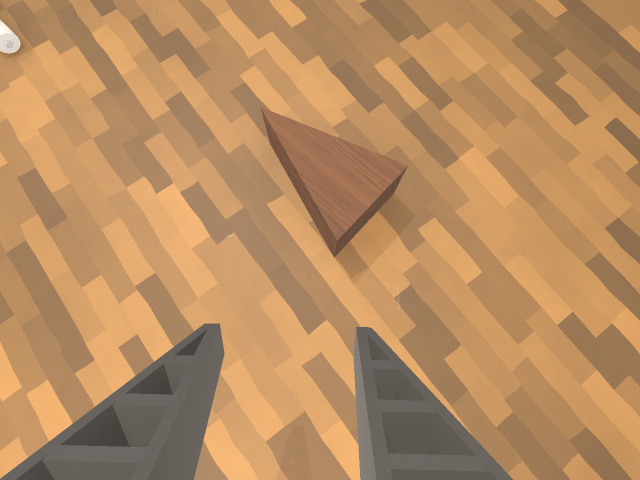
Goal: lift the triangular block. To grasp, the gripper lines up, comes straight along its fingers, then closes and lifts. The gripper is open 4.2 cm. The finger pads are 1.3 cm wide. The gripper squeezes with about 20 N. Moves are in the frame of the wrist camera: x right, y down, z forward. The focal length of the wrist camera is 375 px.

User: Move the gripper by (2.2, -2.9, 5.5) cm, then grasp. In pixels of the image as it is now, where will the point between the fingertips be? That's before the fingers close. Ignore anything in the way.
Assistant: (345, 246)

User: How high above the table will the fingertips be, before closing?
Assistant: 4.4 cm

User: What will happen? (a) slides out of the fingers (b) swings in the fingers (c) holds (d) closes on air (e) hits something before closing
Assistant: d
